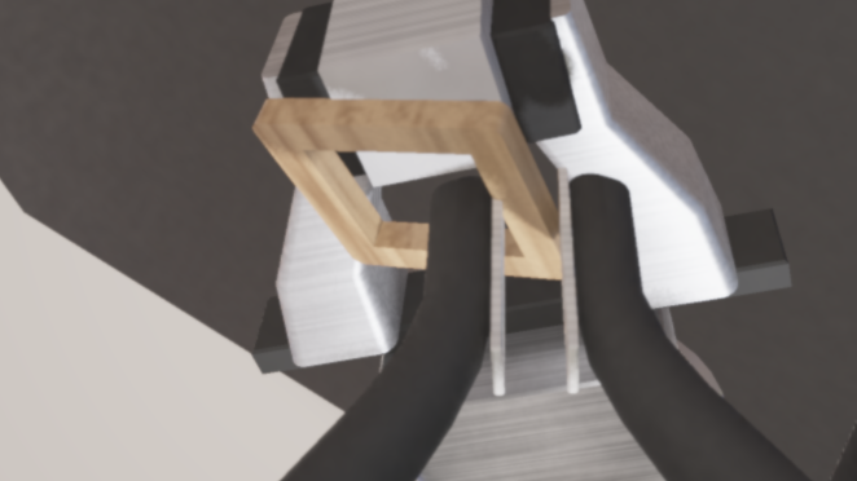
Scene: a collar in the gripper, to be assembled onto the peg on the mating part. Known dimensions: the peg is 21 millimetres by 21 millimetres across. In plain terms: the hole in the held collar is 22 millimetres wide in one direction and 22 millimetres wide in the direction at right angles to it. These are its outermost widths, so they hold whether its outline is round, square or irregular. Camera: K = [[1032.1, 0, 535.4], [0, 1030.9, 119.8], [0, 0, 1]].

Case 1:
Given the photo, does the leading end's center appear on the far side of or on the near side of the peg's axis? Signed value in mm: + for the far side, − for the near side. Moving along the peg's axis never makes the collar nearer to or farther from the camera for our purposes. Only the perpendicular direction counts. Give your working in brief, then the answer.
Leading end at (427, 178), peg at (423, 116)
Gap along the axis ≈ 8.6 mm
Pushed straight on, it lands at (431, 133)
Its miss has a component of 15.8 px to the far side
Scale that way ≈ 5.75 px/mm
Offset = 15.8 / 5.75 = 2.7 mm
=> 2.7

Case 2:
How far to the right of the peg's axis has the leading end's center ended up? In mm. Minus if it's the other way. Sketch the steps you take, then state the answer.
Leading end at (427, 178), peg at (423, 116)
Gap along the axis ≈ 8.6 mm
Pushed straight on, it lands at (431, 133)
Its miss has a component of 9.0 px right
Scale that way ≈ 7.67 px/mm
Offset = 9.0 / 7.67 = 1.2 mm
=> 1.2

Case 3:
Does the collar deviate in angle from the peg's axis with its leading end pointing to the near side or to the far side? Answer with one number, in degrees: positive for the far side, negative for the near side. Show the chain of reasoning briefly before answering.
If it were straight, the collar would be seen about 44° from end-on
It's seen about 60° from end-on
Its back end leans 60 - 44 = 16° to the far side, so its leading end points to the near side
=> -16

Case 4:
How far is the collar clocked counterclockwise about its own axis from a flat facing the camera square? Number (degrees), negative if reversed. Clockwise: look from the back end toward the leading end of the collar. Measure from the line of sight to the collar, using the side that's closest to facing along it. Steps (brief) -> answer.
Across its leading end, its midline runs from (318, 173) to (546, 183)
Square to the camera, that would run from (305, 135) to (546, 220)
So it's rolled about 31° counterclockwise
=> 31

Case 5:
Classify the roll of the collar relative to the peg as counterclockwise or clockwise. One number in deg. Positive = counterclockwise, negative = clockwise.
1

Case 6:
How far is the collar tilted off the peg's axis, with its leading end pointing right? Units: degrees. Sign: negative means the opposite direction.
13

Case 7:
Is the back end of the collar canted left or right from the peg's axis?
Left

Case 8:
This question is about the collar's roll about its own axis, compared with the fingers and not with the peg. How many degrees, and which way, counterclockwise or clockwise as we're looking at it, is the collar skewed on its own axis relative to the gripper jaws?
16 degrees counterclockwise
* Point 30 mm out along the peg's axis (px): (406, 296)
